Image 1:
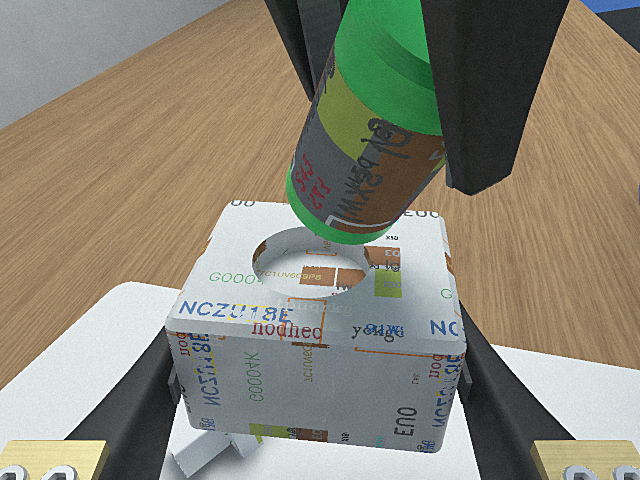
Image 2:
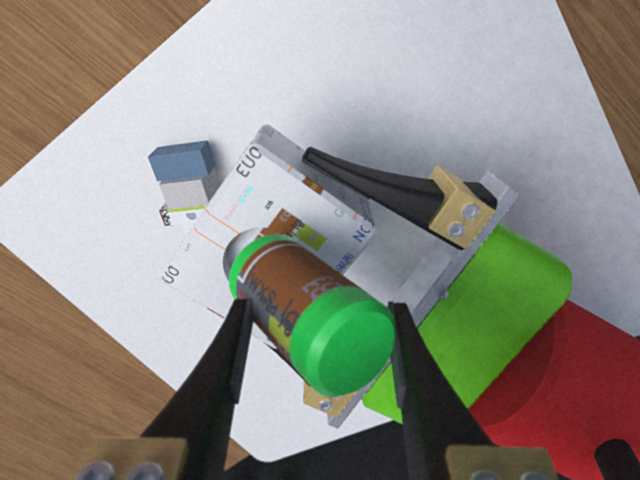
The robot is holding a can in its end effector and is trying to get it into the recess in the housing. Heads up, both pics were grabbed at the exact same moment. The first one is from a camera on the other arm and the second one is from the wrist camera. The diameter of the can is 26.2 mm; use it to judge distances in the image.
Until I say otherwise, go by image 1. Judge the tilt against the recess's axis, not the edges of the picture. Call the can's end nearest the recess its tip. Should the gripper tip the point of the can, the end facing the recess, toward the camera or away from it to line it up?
Toward the camera
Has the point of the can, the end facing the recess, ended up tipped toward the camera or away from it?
Away from it
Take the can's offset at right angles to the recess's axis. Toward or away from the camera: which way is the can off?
Away from the camera
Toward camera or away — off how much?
1.0 mm away from the camera.
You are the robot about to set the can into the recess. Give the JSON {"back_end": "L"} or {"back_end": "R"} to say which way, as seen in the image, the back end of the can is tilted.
{"back_end": "R"}
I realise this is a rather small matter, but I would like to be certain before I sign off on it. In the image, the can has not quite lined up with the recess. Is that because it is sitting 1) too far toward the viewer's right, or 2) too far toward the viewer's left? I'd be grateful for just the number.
1
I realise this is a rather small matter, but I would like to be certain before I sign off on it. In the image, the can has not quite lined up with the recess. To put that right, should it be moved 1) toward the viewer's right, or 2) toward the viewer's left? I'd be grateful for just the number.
2
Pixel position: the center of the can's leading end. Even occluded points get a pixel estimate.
(341, 195)
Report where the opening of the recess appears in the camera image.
(311, 258)
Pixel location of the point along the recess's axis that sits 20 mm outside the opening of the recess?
(310, 185)
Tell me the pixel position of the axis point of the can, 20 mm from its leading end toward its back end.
(372, 142)
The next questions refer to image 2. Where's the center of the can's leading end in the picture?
(265, 271)
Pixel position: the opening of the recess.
(263, 265)
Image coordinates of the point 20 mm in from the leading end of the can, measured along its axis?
(296, 299)
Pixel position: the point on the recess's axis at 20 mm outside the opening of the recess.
(256, 293)
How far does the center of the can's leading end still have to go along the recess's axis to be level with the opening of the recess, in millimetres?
17.0 mm
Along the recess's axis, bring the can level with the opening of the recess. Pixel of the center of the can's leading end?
(270, 248)
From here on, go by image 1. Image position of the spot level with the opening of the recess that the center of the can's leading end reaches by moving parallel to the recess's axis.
(339, 256)
